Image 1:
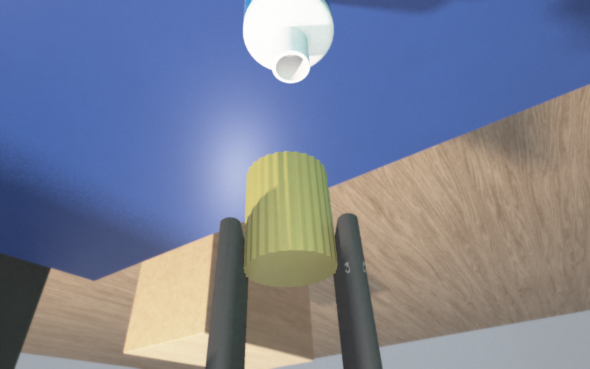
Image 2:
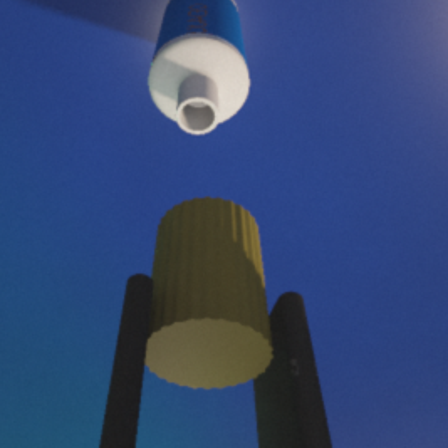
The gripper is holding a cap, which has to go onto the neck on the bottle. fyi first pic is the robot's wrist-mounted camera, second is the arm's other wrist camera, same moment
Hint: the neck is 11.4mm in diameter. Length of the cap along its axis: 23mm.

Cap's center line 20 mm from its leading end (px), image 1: (290, 256)
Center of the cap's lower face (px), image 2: (207, 233)
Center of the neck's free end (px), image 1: (291, 67)
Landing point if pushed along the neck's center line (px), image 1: (281, 69)
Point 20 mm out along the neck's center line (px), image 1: (294, 114)
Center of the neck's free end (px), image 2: (197, 116)
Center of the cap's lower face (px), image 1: (286, 177)
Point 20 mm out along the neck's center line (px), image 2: (195, 164)
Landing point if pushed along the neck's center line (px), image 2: (208, 116)
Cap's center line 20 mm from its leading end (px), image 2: (207, 336)
